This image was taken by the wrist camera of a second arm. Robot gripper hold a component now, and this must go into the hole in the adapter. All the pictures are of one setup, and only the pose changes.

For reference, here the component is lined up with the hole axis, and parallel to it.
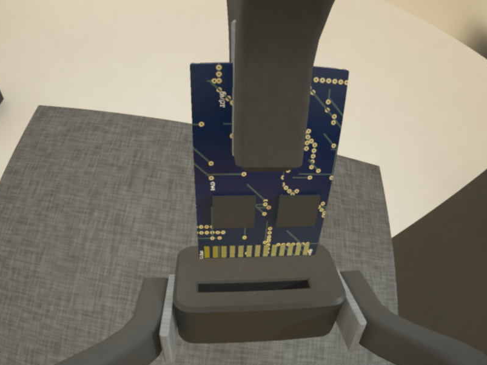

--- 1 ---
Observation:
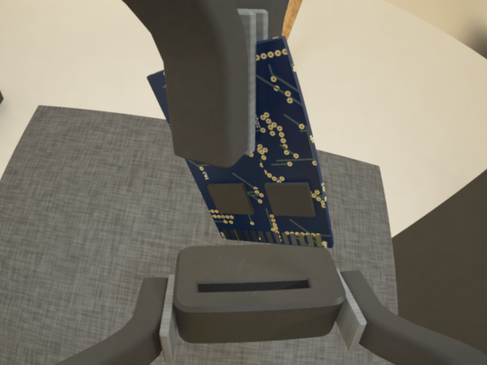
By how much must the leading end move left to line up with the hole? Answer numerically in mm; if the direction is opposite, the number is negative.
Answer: +3.6
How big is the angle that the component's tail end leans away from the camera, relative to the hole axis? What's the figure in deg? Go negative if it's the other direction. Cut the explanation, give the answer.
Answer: -4.9
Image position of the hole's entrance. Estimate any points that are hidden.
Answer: (254, 285)
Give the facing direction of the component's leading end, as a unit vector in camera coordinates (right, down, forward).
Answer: [0.35, 0.75, 0.55]
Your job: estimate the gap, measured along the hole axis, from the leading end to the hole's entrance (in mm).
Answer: 14.7 mm

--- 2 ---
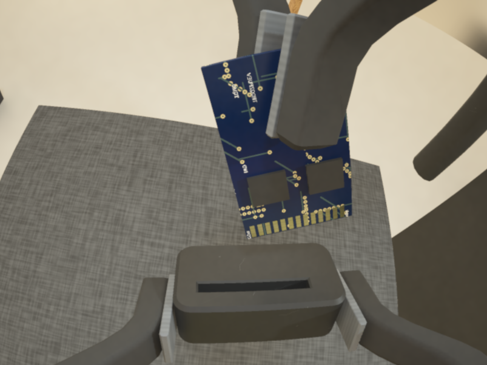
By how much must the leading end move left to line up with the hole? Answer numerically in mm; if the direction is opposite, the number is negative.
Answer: +9.5
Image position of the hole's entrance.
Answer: (254, 285)
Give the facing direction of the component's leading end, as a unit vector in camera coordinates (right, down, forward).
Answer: [0.25, 0.80, 0.54]
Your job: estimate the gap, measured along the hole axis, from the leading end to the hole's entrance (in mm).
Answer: 13.6 mm

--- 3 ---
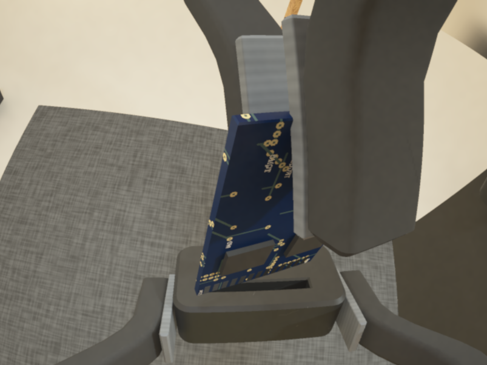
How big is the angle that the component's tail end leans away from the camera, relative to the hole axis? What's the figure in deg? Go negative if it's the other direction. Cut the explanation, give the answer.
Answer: -17.5
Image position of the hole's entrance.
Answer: (254, 285)
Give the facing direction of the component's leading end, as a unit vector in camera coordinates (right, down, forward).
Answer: [-0.14, 0.57, 0.81]
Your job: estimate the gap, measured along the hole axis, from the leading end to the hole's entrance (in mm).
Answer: 11.5 mm

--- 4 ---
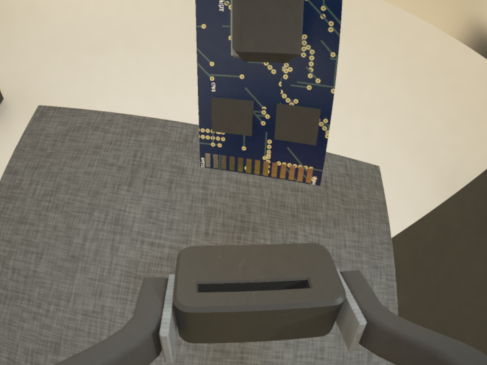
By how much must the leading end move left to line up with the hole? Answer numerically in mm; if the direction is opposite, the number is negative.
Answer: -1.4
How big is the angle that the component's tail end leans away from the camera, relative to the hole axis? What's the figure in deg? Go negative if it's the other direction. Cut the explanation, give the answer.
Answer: 0.0
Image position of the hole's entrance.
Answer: (254, 285)
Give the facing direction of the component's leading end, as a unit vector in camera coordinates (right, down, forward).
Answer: [0.01, 0.81, 0.58]
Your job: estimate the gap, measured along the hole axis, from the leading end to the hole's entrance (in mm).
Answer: 28.4 mm

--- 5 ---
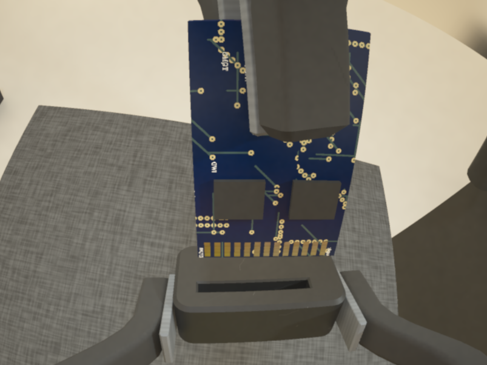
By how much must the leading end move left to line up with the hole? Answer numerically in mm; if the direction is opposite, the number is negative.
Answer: +2.1
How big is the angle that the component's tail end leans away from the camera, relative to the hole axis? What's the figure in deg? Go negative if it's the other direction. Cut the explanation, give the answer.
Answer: +3.0
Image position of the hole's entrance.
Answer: (254, 285)
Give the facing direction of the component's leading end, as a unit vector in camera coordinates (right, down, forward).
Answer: [0.01, 0.84, 0.54]
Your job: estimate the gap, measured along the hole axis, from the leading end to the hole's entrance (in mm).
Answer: 18.6 mm

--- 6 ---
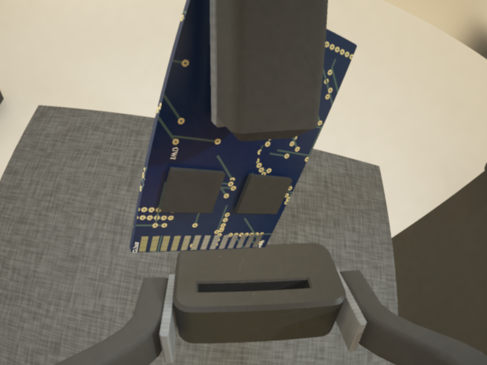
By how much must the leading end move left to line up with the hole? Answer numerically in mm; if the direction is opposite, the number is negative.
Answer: -12.0
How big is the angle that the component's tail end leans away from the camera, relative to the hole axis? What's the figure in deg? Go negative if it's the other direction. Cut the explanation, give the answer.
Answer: +2.0
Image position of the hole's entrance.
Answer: (254, 285)
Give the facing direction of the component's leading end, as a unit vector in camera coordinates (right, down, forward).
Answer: [-0.29, 0.79, 0.55]
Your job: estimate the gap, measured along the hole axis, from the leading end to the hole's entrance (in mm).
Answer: 22.2 mm
